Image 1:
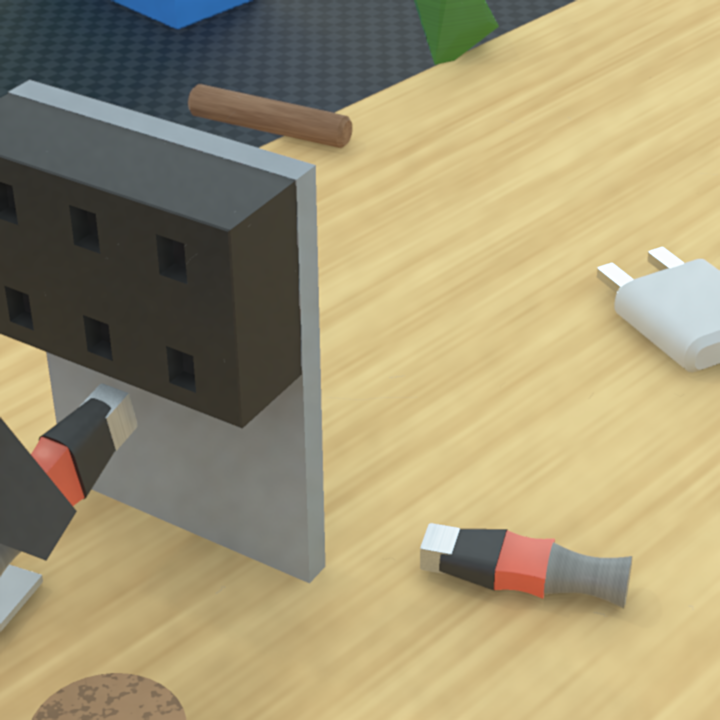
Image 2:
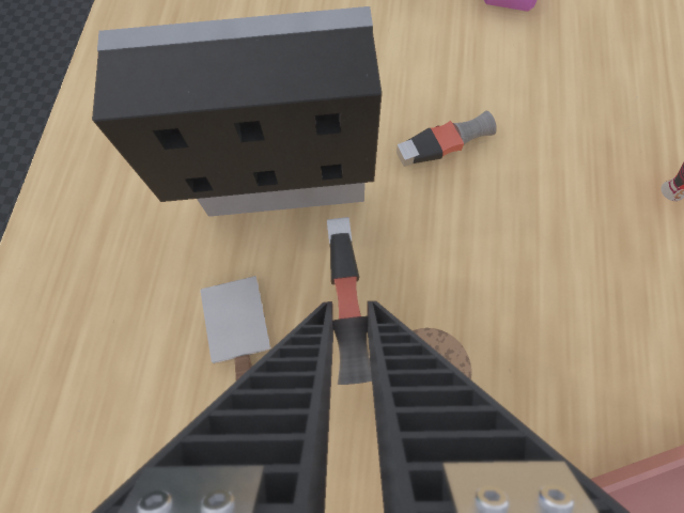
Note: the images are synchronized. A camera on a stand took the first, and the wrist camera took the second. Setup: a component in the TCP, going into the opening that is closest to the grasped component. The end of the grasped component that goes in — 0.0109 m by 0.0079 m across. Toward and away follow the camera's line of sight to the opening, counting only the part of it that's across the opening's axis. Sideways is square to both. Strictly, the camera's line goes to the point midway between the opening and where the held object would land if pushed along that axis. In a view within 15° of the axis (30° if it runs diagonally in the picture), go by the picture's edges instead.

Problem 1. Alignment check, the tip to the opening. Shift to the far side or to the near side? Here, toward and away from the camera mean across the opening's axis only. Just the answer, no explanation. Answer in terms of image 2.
far side
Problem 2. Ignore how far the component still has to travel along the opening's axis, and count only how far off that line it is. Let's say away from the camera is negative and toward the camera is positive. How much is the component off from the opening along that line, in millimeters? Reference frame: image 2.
+4.6 mm
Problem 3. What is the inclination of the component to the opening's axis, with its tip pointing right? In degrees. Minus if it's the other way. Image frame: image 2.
-1
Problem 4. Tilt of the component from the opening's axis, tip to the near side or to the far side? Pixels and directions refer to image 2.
near side
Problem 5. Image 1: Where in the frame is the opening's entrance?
(181, 369)
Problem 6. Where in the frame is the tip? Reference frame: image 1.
(120, 404)
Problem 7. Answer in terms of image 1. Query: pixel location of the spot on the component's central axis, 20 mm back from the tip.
(67, 462)
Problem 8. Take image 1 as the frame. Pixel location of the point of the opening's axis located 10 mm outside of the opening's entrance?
(155, 390)
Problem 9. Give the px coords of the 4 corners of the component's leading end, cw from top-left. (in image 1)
(102, 383), (128, 393), (137, 424), (111, 414)
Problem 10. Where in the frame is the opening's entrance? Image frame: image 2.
(331, 172)
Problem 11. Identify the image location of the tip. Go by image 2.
(337, 221)
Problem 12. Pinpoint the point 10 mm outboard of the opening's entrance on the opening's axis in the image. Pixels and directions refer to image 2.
(334, 195)
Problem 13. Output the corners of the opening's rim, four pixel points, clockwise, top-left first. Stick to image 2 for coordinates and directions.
(320, 166), (342, 163), (342, 178), (322, 180)
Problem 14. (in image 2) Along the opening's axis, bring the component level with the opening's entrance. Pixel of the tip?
(332, 166)
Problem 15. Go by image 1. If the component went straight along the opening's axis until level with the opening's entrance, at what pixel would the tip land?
(180, 354)
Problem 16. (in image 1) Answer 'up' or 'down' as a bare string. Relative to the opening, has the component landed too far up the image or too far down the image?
up
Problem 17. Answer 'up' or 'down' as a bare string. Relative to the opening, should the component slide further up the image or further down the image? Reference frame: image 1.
down
